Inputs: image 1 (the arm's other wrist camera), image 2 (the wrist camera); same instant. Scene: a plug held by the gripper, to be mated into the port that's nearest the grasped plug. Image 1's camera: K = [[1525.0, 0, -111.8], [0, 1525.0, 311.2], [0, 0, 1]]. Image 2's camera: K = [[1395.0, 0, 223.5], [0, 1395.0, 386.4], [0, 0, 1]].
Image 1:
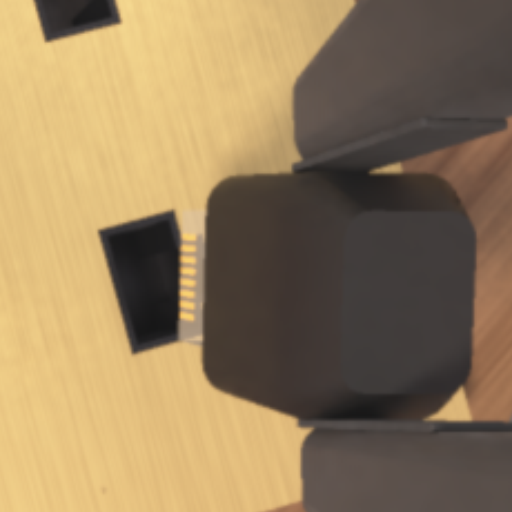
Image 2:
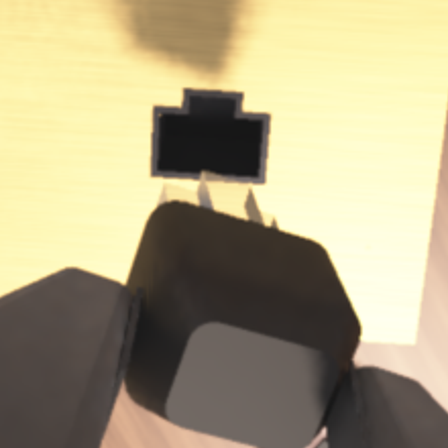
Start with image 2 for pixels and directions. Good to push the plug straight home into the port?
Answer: Not yet. Tilt the plug's rear end 7 deg left, pivoting on its tip. Twist it 15 deg counterclockwise, as seen from its rear end. Shift the plug 1 mm left and 1 mm towards the camera. Then push it straight in.
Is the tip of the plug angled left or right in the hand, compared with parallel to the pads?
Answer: left
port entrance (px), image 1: (153,281)
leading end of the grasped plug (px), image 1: (215,275)
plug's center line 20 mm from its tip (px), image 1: (306,288)
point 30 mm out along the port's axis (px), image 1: (251,260)
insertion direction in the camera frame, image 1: [-0.11, 0.04, 0.99]
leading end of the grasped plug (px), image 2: (208,227)
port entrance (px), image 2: (209,145)
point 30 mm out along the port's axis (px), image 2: (202,234)
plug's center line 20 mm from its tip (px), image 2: (229,306)
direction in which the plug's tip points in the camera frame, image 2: [-0.10, -0.45, 0.89]
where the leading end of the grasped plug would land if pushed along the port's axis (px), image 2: (214,157)
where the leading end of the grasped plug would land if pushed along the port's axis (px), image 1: (141,290)
